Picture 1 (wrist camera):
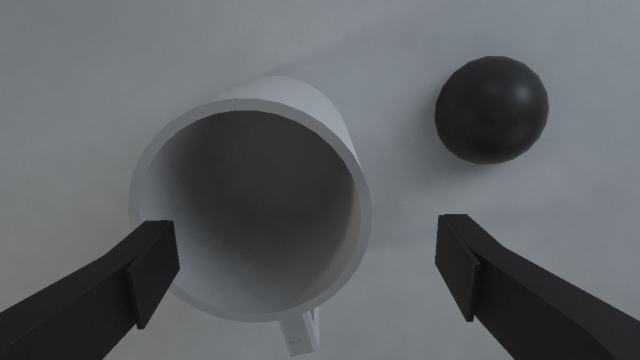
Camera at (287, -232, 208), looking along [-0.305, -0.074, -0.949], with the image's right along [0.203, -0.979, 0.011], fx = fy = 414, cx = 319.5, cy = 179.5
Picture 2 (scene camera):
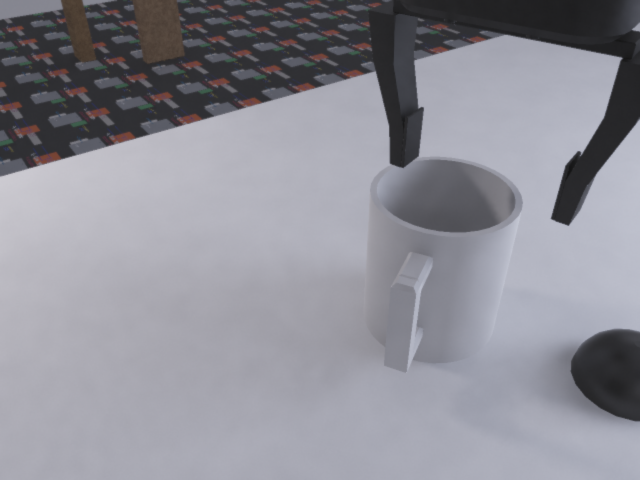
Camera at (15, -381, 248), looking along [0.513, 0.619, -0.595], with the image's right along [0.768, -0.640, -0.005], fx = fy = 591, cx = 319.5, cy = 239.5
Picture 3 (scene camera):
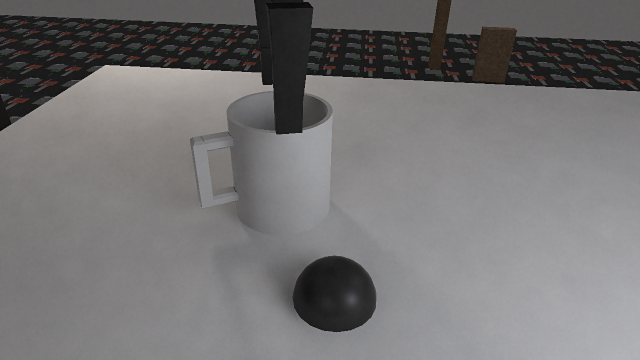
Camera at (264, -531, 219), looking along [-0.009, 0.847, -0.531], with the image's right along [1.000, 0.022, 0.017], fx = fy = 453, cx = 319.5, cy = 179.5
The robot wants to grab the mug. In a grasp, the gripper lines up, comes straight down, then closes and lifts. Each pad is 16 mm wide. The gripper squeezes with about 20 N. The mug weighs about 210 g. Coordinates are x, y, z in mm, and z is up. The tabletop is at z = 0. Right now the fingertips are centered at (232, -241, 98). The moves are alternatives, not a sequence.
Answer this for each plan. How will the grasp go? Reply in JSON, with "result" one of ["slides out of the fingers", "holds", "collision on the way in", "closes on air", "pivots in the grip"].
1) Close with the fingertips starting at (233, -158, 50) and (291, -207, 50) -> {"result": "closes on air"}
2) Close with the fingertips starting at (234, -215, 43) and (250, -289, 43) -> {"result": "holds"}
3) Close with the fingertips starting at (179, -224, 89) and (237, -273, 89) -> {"result": "closes on air"}
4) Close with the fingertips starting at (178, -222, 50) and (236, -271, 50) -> {"result": "holds"}
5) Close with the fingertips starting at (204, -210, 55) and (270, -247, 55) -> {"result": "collision on the way in"}
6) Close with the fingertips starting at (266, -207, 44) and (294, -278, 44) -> {"result": "collision on the way in"}
